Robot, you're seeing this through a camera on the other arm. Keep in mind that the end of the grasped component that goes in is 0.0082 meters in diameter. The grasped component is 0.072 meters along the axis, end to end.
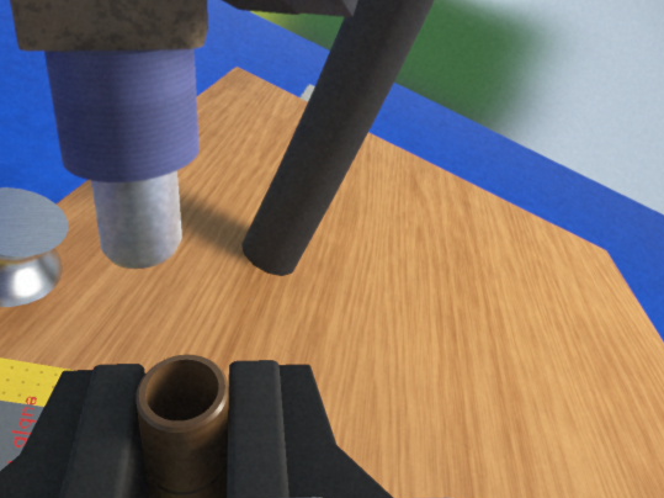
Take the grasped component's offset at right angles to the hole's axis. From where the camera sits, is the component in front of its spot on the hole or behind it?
in front
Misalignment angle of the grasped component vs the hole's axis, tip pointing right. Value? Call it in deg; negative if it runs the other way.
0.1
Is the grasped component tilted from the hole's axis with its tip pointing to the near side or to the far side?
Near side
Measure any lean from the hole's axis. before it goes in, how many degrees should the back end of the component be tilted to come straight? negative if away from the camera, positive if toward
+3.3°
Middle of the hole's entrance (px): (182, 388)
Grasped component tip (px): (142, 248)
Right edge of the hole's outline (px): (218, 382)
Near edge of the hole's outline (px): (186, 420)
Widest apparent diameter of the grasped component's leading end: 70 px
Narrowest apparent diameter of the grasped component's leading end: 38 px
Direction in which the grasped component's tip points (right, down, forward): [0.00, 0.92, 0.40]
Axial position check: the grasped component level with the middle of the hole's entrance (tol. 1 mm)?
No
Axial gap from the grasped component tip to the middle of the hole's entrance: 25.2 mm
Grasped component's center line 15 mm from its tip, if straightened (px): (128, 116)
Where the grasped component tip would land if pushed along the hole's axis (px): (159, 411)
